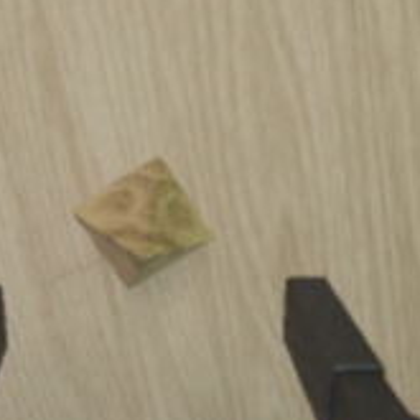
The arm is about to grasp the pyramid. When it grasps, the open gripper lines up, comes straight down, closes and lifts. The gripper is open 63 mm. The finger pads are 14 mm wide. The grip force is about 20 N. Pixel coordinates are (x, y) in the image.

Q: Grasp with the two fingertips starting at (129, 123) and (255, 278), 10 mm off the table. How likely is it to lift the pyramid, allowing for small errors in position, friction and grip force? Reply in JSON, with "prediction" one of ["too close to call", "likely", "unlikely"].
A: {"prediction": "unlikely"}
